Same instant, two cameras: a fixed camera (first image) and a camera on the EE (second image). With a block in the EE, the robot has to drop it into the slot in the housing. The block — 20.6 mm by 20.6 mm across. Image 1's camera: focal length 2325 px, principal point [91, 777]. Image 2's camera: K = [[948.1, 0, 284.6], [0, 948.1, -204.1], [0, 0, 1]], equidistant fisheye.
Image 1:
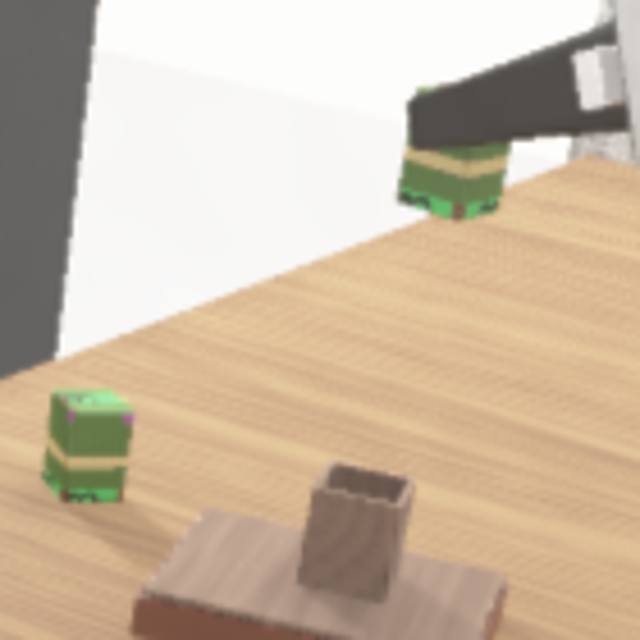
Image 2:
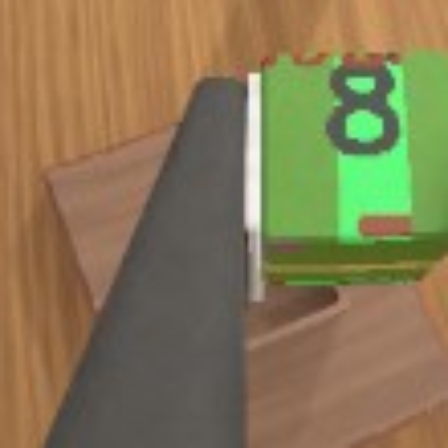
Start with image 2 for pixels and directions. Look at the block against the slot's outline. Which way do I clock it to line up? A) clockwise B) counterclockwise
B

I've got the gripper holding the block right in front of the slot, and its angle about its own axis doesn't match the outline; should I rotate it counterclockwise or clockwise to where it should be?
Rotate it 23° counterclockwise.

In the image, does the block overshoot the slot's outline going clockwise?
Yes.

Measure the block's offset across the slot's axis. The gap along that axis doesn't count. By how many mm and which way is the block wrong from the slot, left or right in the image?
8.8 mm right

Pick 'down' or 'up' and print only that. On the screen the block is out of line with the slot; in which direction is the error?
down

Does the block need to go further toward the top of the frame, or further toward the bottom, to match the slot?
Further toward the top

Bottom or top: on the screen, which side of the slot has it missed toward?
bottom
